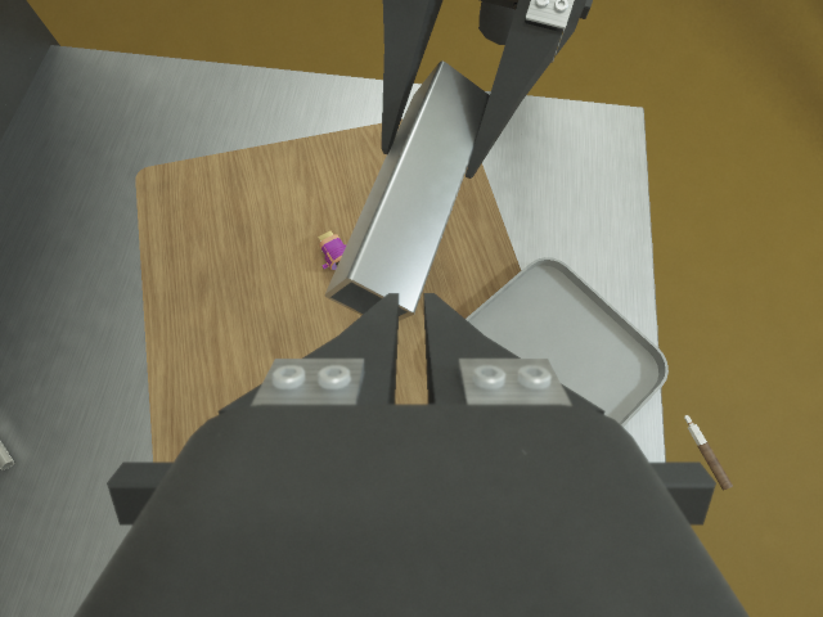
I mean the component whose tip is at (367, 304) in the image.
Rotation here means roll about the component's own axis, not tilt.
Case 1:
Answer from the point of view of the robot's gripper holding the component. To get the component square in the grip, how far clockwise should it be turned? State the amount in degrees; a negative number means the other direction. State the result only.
+26.9
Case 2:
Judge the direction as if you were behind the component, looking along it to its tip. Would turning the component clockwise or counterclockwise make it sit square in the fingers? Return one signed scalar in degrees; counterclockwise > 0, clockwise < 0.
-26.9
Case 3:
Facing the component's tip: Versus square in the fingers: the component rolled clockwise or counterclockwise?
clockwise
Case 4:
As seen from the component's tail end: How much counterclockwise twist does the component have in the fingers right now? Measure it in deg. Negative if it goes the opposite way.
+26.9
